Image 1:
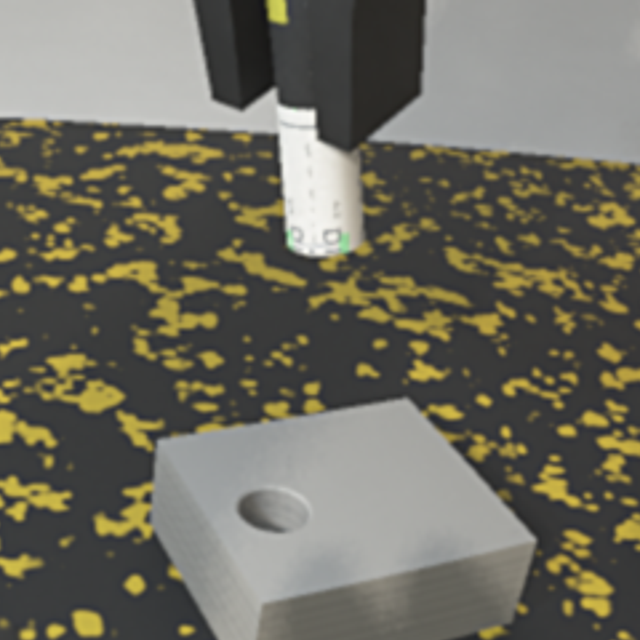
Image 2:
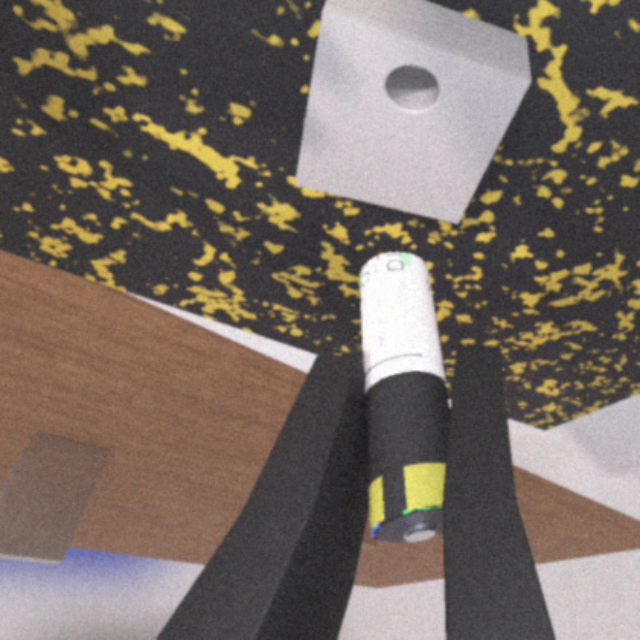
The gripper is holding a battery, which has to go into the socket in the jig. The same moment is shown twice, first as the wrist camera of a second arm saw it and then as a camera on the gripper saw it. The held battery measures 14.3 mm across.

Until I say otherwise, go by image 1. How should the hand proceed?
Swing the battery's rear end 10° right and 4° closer to the camera, pivoting on its leading end. Move the battery 3 mm left and 4 mm closer to the camera. Then slide it straight in.
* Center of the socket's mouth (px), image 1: (273, 508)
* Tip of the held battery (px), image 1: (326, 242)
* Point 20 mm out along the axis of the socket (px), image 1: (285, 429)
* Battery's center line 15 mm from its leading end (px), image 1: (321, 166)
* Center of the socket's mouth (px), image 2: (412, 90)
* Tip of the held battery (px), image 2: (394, 274)
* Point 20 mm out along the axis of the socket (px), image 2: (406, 135)
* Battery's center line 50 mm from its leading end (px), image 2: (419, 526)
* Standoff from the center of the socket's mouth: 60 mm
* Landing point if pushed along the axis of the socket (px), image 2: (415, 104)
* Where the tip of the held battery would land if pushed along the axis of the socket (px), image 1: (288, 499)
